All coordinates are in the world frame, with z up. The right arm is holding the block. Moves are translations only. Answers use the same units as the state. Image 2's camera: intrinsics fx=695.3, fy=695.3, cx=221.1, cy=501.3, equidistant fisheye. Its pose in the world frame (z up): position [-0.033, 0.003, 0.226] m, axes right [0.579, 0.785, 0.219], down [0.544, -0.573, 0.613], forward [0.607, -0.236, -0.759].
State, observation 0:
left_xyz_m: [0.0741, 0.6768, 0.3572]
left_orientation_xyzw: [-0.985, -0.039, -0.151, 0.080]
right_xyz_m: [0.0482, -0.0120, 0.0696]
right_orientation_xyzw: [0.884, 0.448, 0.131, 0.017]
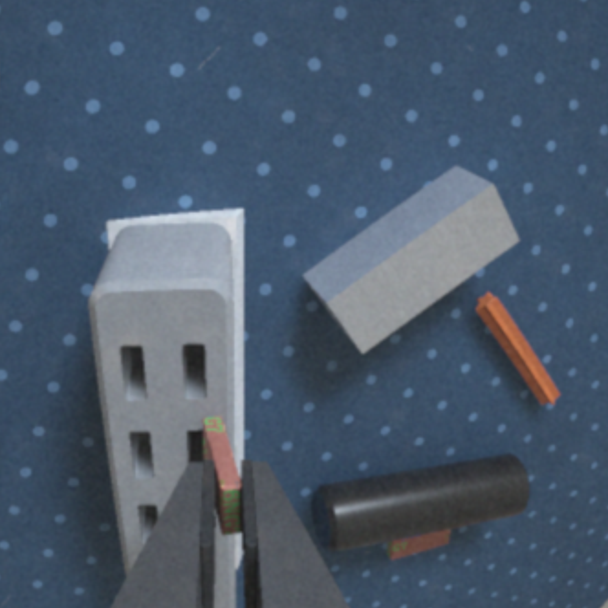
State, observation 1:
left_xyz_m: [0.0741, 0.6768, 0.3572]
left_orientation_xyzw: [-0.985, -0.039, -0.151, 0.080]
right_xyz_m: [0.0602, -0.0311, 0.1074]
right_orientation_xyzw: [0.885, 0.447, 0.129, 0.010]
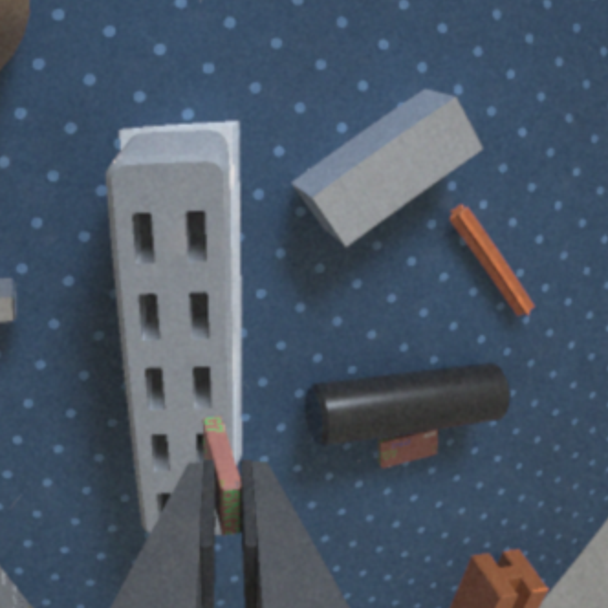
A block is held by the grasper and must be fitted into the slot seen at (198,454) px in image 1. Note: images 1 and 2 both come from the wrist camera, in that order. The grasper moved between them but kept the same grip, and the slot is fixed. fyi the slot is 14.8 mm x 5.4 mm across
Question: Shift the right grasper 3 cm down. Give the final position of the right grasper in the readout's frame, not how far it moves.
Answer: [0.0602, -0.0311, 0.0774]
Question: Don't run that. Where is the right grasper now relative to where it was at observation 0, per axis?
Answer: [0.0120, -0.0191, 0.0378]
